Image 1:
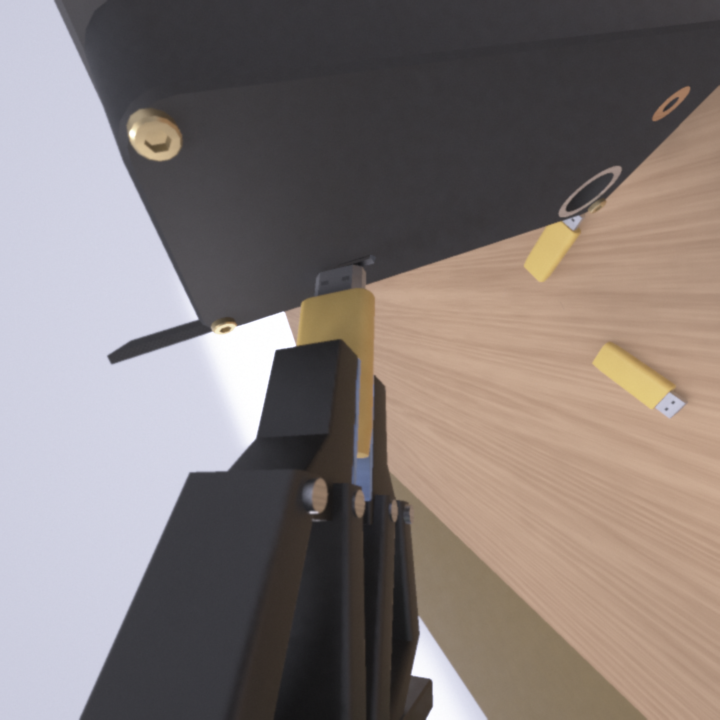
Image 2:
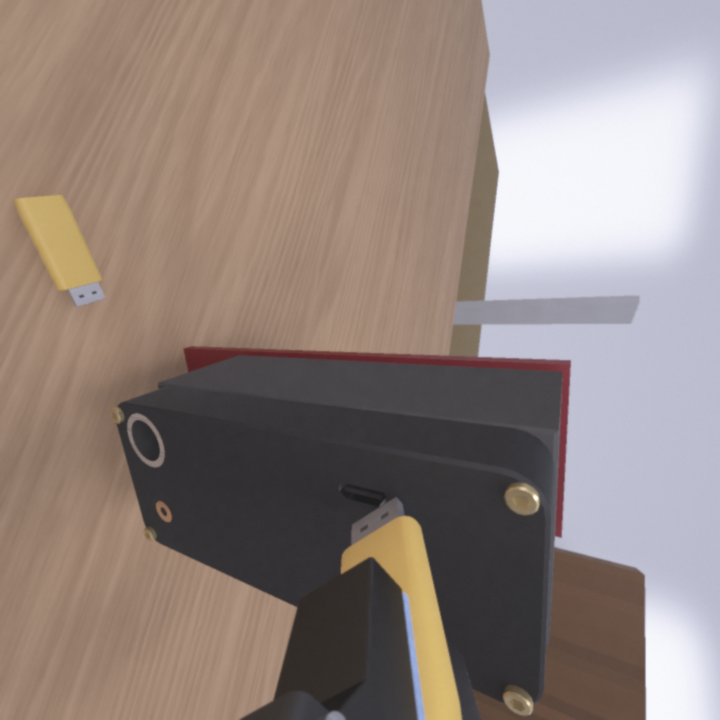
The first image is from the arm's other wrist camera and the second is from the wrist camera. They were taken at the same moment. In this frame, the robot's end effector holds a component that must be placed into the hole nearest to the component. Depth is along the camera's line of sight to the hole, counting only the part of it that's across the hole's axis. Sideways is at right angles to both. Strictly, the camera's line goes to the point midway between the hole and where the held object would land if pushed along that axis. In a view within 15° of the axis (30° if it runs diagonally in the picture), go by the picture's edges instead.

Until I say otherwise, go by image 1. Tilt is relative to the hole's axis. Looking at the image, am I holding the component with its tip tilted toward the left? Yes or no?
No
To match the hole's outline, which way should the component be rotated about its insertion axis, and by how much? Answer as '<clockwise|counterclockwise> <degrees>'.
clockwise 31
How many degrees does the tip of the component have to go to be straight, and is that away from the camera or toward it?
14°, toward the camera
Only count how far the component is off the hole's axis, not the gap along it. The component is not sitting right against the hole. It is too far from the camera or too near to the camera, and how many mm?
Too near to the camera, by 5.2 mm.
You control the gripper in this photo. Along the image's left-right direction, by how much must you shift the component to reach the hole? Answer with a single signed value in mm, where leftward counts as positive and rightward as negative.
-4.7 mm
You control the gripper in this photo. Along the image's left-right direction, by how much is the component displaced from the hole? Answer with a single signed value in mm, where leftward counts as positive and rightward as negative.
+4.7 mm
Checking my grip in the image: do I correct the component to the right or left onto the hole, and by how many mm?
Right, 4.7 mm
